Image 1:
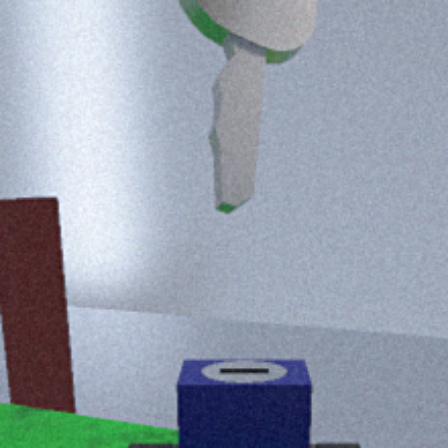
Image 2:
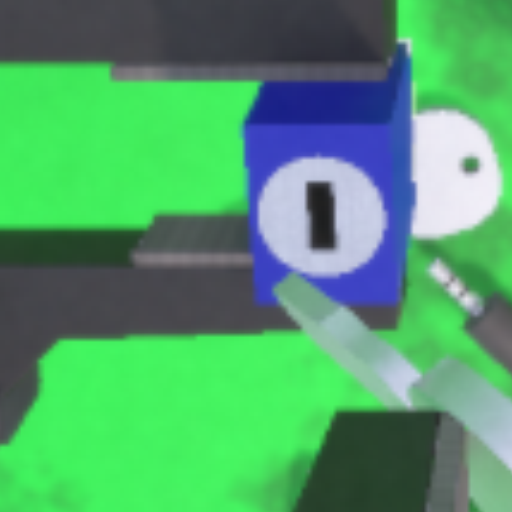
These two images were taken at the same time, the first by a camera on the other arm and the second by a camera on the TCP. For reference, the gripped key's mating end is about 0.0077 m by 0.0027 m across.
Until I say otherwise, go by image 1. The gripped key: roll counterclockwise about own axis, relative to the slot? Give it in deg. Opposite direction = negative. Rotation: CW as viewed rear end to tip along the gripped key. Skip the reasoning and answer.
26.3

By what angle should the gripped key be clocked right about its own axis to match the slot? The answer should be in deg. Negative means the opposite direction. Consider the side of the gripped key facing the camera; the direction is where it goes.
-26.3

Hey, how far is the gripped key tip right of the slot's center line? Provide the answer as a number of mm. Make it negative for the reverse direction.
-2.8

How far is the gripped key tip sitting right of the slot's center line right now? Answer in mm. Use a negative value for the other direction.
-2.8

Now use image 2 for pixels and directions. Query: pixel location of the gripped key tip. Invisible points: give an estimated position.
[288, 288]

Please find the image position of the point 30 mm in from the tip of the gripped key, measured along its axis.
[456, 435]

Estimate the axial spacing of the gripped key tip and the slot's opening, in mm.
25.3 mm

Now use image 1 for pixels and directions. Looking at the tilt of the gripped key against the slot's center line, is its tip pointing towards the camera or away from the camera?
Towards

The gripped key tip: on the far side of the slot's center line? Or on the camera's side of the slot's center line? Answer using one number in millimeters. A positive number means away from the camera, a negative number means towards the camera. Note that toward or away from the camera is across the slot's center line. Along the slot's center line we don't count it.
-0.1

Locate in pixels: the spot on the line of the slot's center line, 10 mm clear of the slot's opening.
[244, 309]

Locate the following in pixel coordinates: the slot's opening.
[244, 371]

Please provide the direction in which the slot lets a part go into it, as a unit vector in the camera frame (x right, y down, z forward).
[0.00, 0.95, 0.33]

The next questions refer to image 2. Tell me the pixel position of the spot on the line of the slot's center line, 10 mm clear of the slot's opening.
[310, 253]

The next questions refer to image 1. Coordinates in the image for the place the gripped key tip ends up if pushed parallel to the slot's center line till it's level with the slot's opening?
[227, 371]

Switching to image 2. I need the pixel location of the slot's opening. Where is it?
[321, 217]

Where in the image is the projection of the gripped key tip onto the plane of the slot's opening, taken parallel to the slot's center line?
[318, 192]

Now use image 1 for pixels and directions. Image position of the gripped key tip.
[225, 208]

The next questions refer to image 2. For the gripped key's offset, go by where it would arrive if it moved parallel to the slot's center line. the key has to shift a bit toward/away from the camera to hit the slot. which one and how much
away, 2.6 mm

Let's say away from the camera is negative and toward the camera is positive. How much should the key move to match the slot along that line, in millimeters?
-2.6 mm

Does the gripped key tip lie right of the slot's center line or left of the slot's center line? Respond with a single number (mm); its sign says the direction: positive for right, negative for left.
-1.1

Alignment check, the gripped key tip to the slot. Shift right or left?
Right
